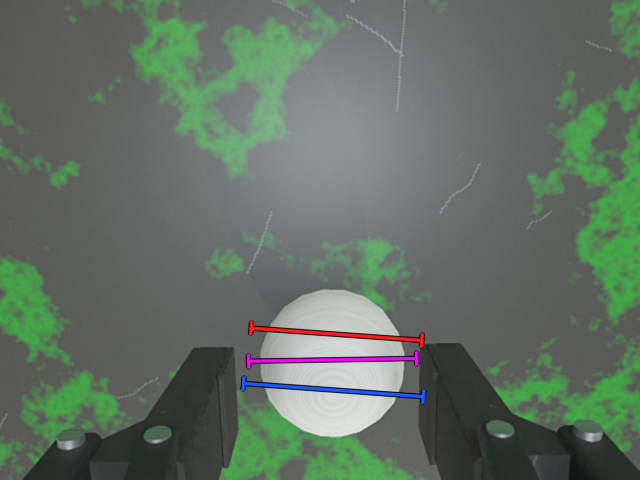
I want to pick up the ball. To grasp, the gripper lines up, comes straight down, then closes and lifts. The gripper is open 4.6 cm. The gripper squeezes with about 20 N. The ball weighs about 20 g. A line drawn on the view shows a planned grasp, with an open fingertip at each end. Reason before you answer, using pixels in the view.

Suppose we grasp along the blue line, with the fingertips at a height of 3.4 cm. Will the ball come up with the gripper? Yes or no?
Open fingertips: [243, 383] and [423, 396]
Way in: clear.
The fingers overlap it by 0.5 cm from their tips.
They meet a corner or a slope.
That's too steep for friction to hold.
Answer: No
